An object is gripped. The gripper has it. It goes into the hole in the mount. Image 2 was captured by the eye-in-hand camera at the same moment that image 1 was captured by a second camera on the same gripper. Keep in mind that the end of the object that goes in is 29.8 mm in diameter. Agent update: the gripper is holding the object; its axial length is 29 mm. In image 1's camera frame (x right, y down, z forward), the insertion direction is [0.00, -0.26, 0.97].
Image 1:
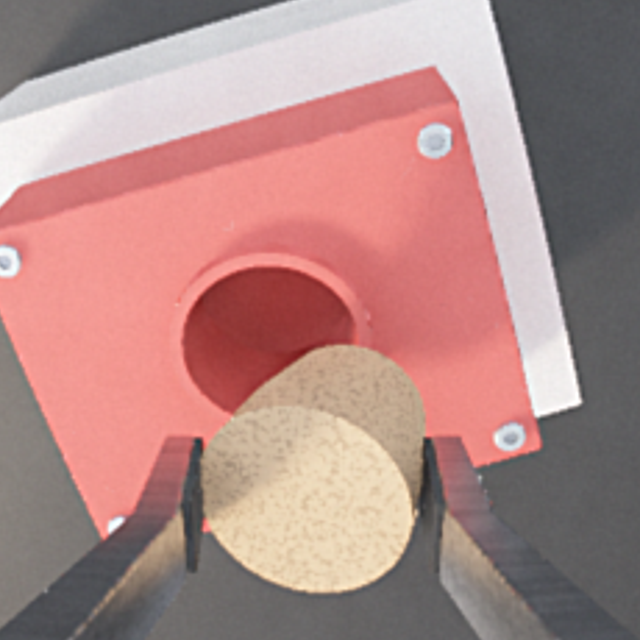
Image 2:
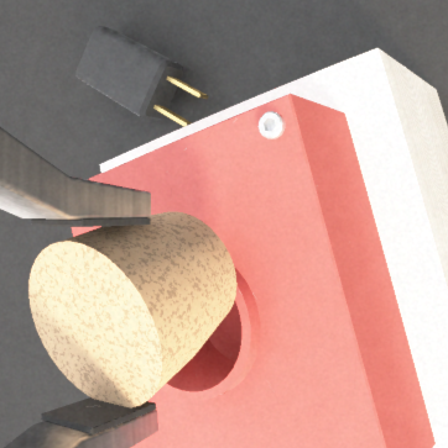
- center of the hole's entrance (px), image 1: (270, 347)
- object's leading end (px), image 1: (351, 413)
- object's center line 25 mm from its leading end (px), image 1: (308, 491)
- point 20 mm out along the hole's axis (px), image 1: (264, 405)
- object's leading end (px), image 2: (184, 270)
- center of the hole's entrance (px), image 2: (183, 325)
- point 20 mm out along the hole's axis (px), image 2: (125, 340)
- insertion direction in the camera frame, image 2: [0.37, 0.00, 0.93]
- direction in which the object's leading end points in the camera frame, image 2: [0.39, -0.28, 0.88]
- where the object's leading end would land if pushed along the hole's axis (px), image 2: (210, 266)
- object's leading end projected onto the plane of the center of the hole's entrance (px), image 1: (349, 386)
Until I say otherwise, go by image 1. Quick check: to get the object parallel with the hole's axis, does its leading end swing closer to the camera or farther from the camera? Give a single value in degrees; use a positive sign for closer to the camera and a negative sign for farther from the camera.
2
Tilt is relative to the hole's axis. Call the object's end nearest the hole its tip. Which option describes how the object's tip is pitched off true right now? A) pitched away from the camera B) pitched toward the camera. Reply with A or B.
A
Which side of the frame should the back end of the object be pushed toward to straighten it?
Right
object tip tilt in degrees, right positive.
16
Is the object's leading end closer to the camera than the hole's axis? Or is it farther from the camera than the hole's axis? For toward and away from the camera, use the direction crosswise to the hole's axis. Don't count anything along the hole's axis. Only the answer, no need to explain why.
farther
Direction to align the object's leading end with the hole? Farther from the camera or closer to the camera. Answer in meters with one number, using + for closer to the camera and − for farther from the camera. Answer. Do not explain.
0.0075
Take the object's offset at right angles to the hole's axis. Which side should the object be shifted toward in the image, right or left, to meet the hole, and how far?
Left, 13.7 mm
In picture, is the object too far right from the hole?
Yes
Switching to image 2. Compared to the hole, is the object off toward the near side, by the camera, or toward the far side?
Toward the near side, 10.6 mm.
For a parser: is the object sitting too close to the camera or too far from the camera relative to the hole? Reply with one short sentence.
It is too close to the camera.
